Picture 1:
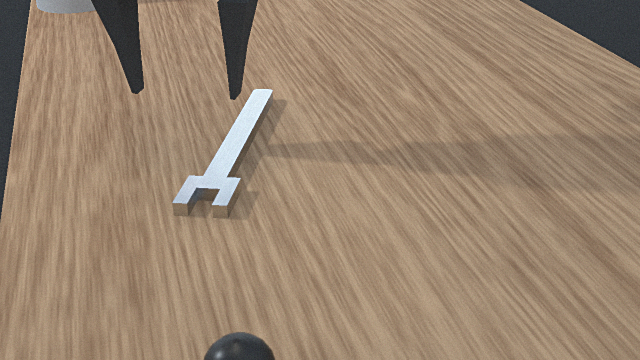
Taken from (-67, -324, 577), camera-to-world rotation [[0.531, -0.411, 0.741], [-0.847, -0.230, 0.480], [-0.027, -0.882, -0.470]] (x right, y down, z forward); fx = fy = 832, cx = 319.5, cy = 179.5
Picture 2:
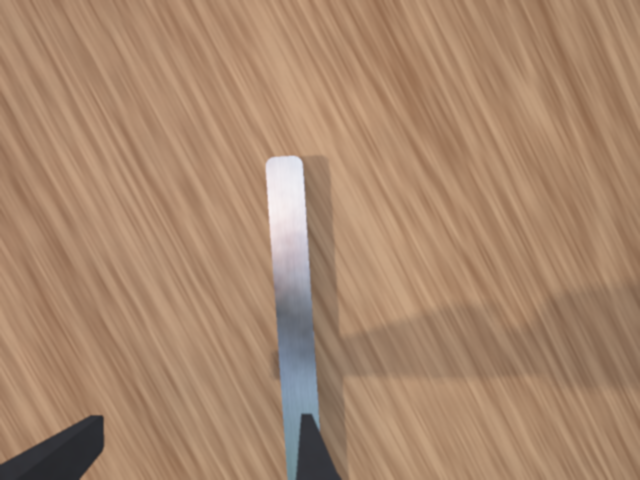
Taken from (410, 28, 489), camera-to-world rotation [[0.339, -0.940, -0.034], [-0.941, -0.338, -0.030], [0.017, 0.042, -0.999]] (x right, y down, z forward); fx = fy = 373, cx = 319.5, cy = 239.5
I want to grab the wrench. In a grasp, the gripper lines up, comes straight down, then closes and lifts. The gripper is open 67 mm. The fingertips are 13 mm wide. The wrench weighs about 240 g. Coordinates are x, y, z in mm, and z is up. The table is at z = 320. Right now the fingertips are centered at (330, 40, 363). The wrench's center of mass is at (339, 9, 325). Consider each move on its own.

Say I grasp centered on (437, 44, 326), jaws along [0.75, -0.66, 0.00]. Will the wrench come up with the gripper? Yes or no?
No

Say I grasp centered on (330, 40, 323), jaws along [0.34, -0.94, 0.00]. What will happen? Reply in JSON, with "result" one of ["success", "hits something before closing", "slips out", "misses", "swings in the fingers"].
{"result": "hits something before closing"}

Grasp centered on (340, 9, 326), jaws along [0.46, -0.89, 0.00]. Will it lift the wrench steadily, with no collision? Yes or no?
Yes

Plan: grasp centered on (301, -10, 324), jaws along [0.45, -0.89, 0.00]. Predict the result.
It's held firmly, and lifts cleanly.

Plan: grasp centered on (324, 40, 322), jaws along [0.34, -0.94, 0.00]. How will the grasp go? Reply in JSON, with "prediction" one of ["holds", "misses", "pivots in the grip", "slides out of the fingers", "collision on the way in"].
{"prediction": "collision on the way in"}

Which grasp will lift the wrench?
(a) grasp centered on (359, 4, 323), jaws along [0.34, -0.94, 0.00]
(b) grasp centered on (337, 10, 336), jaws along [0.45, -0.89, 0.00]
(a)

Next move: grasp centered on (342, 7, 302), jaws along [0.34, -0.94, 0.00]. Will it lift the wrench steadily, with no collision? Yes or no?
No
